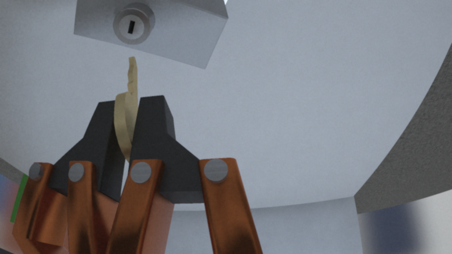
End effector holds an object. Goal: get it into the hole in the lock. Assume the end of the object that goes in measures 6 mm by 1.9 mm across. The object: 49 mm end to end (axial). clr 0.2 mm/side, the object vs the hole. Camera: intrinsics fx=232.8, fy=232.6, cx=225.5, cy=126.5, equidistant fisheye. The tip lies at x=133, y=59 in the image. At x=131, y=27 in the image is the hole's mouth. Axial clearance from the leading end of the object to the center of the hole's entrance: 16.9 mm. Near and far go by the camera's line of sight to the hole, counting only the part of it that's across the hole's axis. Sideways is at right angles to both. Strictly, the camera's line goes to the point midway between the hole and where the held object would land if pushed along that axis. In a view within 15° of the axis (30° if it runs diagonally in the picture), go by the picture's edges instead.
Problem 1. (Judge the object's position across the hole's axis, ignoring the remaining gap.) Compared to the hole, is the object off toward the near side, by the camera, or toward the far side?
Toward the far side, 3.2 mm.

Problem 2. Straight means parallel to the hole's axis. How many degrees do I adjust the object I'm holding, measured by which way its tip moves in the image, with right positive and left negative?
13°

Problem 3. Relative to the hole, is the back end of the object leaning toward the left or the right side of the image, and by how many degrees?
Toward the right side, 13 degrees

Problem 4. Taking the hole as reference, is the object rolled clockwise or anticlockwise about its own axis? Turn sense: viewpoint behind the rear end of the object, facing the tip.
anticlockwise

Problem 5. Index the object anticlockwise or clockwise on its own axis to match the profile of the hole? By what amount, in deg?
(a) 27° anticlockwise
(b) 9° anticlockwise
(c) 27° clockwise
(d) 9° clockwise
c

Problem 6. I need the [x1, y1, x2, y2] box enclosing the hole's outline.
[127, 20, 135, 34]

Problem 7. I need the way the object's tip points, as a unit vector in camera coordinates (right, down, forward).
[-0.29, -0.73, 0.62]

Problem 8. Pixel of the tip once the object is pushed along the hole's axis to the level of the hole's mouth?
x=142, y=41
